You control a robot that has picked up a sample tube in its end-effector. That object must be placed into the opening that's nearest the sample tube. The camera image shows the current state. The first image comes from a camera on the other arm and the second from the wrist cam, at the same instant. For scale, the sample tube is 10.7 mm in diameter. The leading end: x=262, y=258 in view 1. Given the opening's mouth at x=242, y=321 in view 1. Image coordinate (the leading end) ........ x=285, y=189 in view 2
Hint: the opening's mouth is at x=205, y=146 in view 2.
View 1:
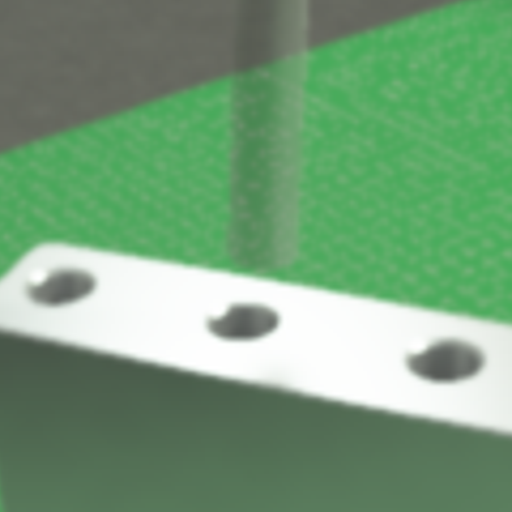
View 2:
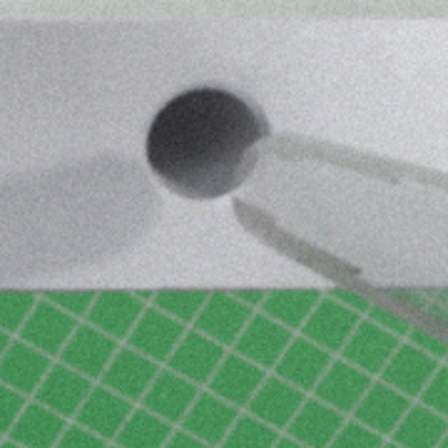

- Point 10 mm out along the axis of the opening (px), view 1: x=238, y=268
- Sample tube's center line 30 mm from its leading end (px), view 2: x=403, y=236
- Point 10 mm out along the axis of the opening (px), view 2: x=227, y=173
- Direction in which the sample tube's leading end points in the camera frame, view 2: [-0.05, -0.10, 0.99]
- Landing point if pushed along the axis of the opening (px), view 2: x=251, y=153
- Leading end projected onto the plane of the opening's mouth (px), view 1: x=266, y=328
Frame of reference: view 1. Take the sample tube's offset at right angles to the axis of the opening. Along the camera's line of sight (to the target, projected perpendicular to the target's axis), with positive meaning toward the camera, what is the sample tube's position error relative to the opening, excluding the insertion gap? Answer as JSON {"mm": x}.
{"mm": 2.7}
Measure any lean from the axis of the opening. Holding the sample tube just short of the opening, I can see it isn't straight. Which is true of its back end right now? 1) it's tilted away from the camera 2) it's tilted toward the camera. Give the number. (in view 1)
1
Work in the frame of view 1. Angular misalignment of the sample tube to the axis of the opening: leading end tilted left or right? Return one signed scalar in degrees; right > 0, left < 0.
-5
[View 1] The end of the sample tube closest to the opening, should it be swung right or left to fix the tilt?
It should be swung right.
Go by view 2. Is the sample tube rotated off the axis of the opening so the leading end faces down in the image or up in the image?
Down
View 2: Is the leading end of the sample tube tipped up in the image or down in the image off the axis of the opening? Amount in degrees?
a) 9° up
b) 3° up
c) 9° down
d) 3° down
c
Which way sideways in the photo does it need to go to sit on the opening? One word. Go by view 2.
left
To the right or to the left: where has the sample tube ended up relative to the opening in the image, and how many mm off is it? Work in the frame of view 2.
To the right, 4.7 mm
